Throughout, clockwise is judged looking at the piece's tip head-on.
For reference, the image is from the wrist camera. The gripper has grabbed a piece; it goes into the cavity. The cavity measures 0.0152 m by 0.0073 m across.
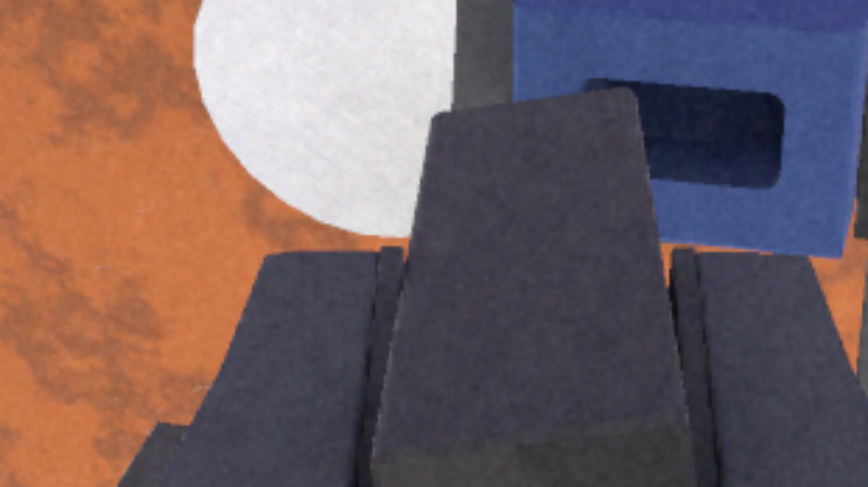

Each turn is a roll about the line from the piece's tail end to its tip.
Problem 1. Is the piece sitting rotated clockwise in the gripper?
Yes
